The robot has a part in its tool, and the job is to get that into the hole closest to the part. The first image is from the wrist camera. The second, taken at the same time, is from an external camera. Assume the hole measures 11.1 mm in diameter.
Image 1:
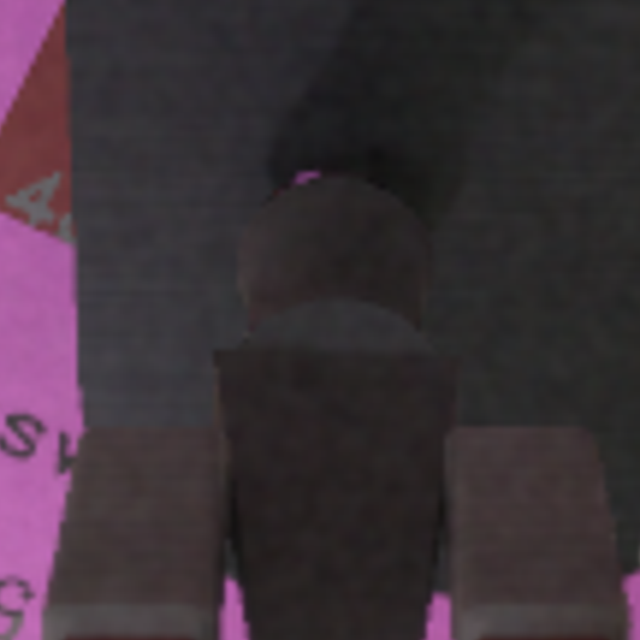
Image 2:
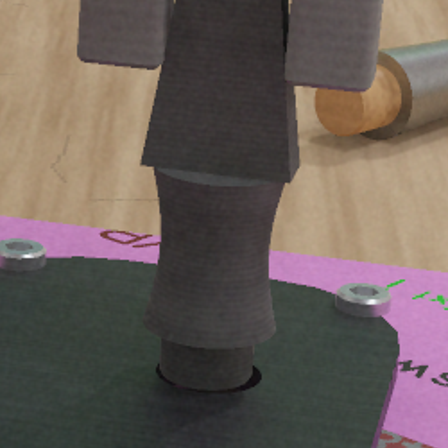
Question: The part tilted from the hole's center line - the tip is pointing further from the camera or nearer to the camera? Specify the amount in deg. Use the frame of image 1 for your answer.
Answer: 0.1 degrees further
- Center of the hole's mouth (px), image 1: [331, 238]
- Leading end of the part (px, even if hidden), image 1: [335, 232]
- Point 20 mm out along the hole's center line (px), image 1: [331, 384]
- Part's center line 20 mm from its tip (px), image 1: [335, 377]
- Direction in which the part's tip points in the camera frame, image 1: [0.00, -0.41, 0.91]
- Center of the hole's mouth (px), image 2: [208, 372]
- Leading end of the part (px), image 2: [205, 372]
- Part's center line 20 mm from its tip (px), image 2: [218, 188]
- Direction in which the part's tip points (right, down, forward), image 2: [-0.07, 0.93, 0.37]
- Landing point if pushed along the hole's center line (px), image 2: [205, 374]
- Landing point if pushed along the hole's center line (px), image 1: [335, 231]
